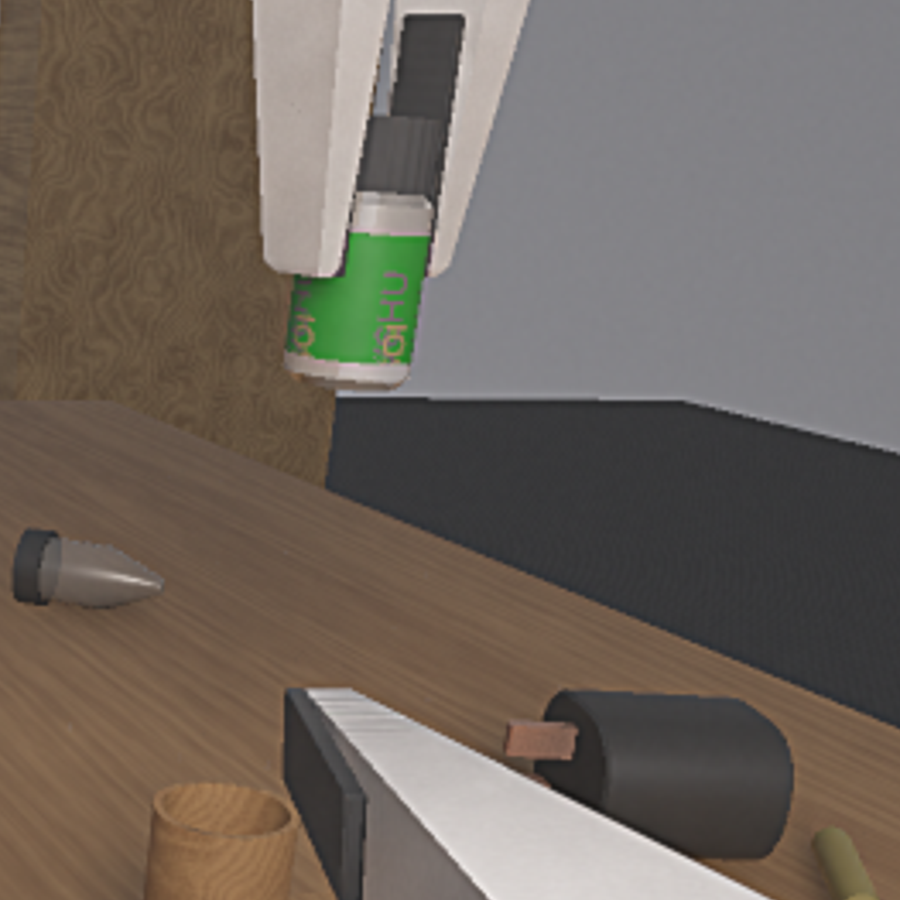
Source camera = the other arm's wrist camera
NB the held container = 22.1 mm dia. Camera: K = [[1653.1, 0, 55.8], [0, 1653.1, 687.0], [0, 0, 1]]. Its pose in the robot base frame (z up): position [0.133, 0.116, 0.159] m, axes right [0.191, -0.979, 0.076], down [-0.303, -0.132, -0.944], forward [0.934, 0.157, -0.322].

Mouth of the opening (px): [226, 808]
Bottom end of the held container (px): [344, 383]
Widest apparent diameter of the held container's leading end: 103 px
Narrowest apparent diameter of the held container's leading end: 14 px
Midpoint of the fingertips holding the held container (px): [357, 273]
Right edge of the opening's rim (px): [291, 817]
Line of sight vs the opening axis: 67.7°
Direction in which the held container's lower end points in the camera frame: [-0.08, 0.94, 0.32]
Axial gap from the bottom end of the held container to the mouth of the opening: 77 mm
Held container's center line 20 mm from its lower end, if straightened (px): [359, 267]
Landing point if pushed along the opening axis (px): [291, 786]
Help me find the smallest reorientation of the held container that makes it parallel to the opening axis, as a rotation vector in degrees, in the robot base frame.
[0, 0, 0]
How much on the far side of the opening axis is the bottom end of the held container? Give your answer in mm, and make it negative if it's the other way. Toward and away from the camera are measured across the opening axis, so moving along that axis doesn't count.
15
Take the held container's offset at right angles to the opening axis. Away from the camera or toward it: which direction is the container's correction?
Toward the camera.
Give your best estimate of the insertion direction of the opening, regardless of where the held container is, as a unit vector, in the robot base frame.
[0.00, 0.00, -1.00]
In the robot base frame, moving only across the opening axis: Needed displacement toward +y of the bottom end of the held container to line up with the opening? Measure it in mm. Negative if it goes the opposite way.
11
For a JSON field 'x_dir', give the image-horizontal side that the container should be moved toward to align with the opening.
left
